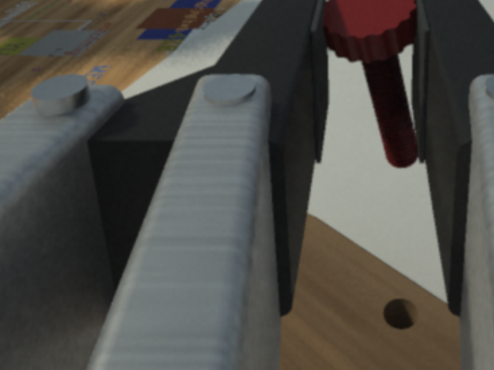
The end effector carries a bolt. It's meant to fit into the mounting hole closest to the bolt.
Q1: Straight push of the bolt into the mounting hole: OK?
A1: No. Swing the bolt's tail end 9° to the right and 16° away from the viewer, pivoting on its leading end. Shift the bolt 2.1 mm away from the viewer. Then push it straight in.
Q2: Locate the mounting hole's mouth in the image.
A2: (400, 313)
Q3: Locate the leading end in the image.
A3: (402, 155)
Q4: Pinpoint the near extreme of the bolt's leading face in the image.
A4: (403, 169)
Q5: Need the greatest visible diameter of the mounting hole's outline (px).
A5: 35 px
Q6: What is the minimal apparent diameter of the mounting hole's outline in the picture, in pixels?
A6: 31 px
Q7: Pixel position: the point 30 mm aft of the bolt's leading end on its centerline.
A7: (371, 21)
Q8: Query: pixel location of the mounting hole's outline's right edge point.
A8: (418, 314)
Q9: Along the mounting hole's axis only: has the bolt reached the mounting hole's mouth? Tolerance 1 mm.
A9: No
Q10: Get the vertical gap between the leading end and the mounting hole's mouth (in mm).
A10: 38.1 mm
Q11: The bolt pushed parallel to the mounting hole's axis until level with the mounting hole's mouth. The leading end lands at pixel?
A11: (400, 322)
